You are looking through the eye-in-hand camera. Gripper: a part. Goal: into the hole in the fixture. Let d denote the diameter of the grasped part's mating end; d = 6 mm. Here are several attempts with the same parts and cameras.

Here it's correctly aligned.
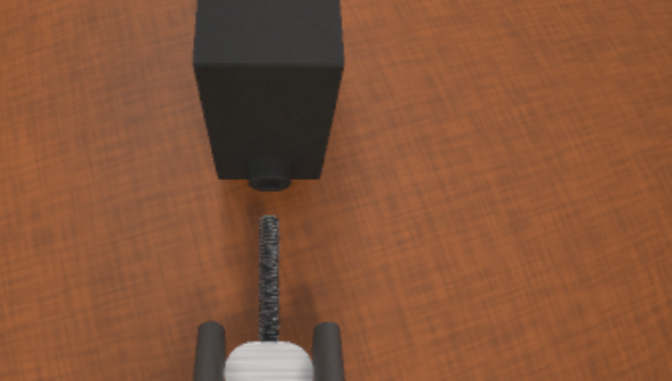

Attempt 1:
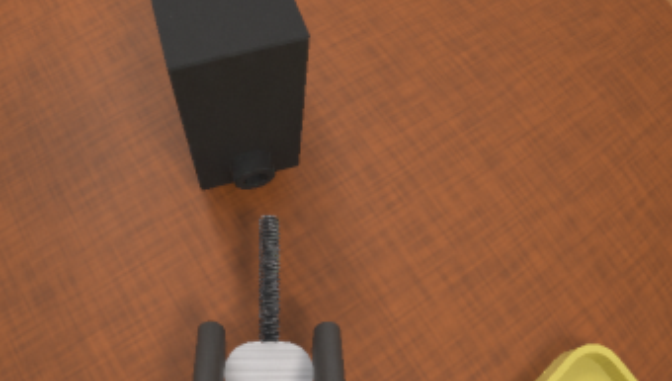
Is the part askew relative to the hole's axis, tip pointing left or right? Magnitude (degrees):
16° right
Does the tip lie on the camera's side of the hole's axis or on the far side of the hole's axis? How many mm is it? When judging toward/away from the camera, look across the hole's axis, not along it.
1.0 mm to the camera's side
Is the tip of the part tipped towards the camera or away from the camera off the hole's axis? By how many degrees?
2° towards

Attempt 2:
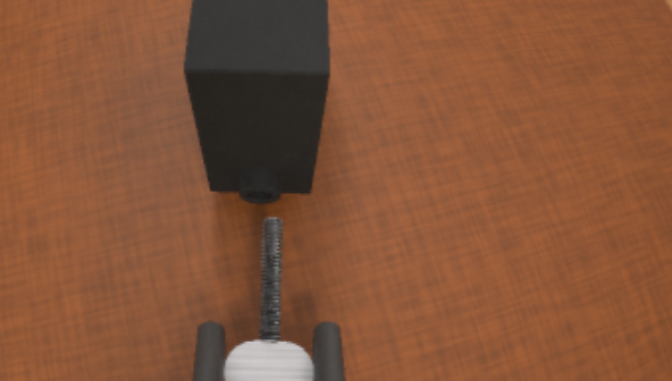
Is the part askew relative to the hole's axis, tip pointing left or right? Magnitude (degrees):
0°
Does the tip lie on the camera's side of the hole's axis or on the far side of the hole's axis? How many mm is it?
1.5 mm to the camera's side
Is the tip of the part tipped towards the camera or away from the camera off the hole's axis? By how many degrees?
0°

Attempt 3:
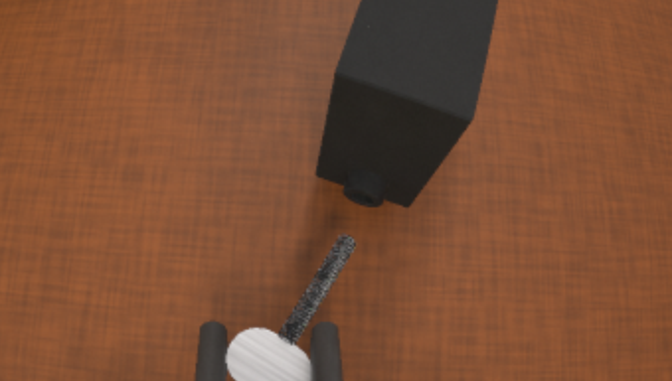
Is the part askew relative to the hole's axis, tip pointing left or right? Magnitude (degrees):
12° right
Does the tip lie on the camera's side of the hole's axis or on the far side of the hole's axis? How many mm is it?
1.4 mm to the camera's side
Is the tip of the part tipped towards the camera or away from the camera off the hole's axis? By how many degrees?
9° away

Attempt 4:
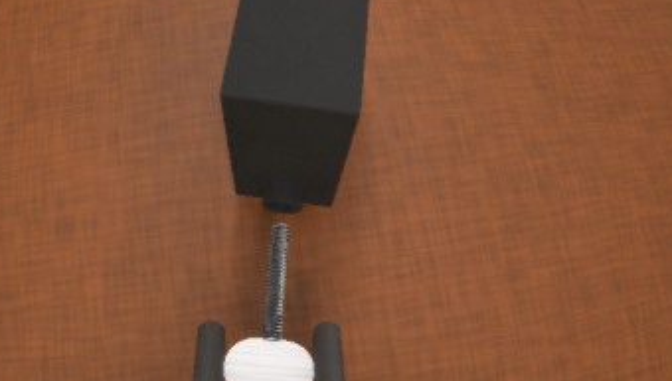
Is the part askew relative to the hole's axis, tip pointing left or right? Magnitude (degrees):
3° left
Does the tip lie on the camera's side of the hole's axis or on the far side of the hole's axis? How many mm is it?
4.5 mm to the camera's side
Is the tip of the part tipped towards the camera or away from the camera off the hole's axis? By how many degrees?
12° away

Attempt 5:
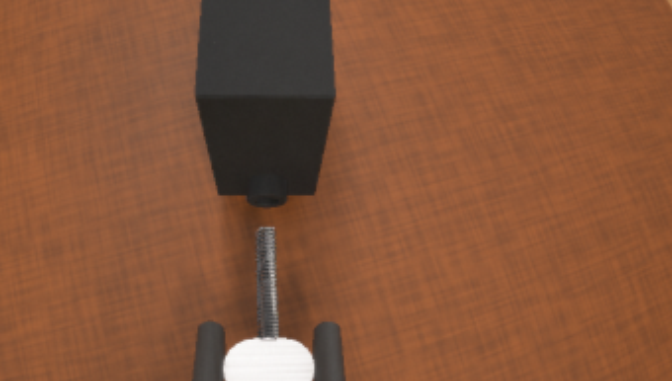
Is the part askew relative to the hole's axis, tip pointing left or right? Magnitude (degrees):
1° left
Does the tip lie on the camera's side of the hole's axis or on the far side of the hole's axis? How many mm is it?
2.3 mm to the camera's side
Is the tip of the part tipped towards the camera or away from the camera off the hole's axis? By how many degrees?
16° away

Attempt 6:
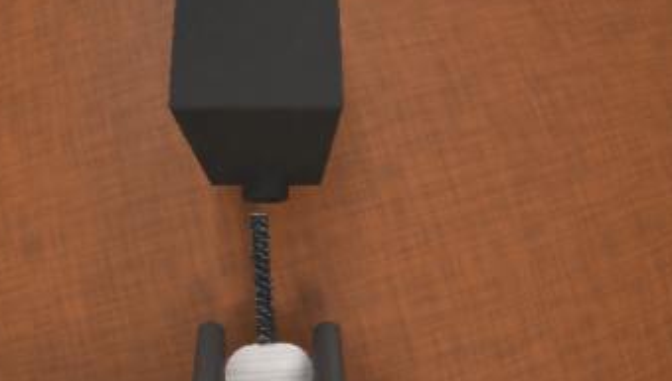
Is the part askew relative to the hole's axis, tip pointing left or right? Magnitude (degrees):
4° left
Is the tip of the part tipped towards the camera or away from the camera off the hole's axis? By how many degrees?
4° towards

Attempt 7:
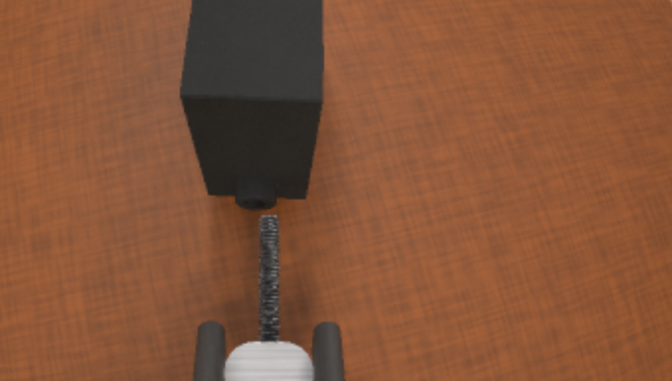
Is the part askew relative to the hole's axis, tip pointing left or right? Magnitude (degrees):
2° left
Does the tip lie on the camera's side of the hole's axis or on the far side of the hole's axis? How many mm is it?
9.4 mm to the camera's side
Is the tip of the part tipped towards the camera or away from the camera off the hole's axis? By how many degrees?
0°
